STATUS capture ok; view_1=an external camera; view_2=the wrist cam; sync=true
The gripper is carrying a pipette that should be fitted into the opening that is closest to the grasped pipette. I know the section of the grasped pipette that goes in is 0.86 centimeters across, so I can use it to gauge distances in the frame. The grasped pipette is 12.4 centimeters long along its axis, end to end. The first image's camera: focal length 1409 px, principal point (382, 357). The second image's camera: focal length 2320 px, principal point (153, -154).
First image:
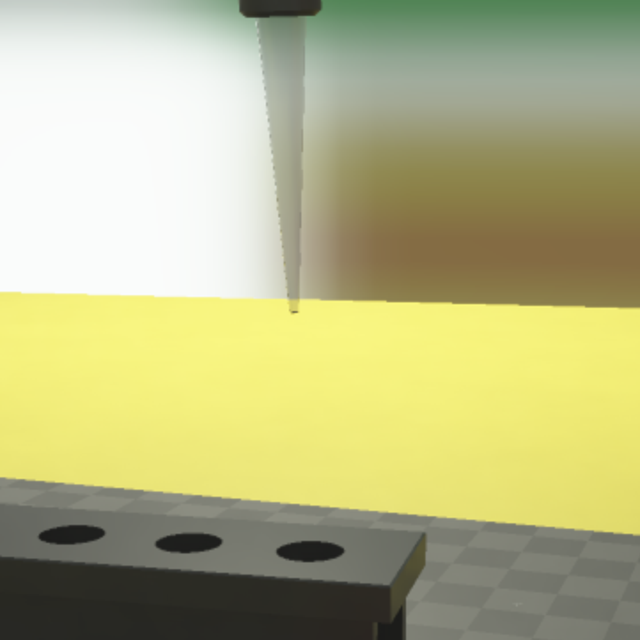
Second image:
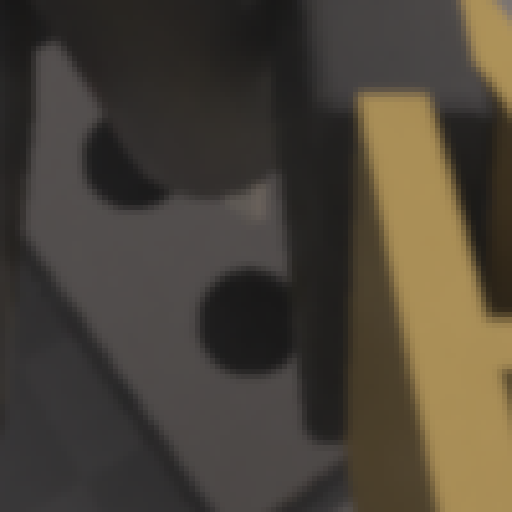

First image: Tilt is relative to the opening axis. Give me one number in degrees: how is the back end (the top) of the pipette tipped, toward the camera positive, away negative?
+5°
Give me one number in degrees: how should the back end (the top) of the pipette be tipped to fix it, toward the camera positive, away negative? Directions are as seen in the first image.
-5°
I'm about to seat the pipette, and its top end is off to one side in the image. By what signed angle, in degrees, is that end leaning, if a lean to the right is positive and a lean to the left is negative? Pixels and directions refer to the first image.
-2°
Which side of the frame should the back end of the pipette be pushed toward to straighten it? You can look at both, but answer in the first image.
Right
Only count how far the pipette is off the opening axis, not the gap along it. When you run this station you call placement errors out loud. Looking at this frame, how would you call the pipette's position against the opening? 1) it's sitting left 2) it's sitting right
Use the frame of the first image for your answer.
1
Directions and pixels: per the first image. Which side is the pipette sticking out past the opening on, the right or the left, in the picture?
left
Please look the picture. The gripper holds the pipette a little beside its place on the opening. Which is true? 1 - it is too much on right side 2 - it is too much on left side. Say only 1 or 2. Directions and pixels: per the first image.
2
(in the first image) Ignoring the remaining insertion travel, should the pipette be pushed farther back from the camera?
No.
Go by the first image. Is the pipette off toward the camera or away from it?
away
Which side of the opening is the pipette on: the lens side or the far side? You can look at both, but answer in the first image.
the far side
